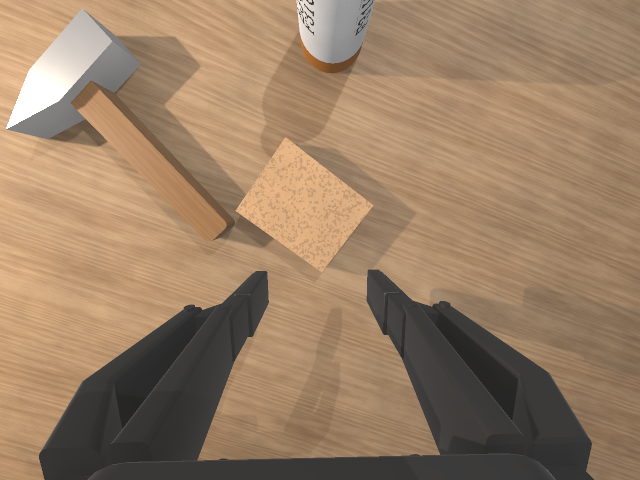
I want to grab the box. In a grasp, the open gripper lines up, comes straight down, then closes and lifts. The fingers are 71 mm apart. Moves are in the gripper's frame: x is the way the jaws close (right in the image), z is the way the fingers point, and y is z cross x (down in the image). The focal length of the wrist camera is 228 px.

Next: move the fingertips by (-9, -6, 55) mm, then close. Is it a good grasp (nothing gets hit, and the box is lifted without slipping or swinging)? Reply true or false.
false
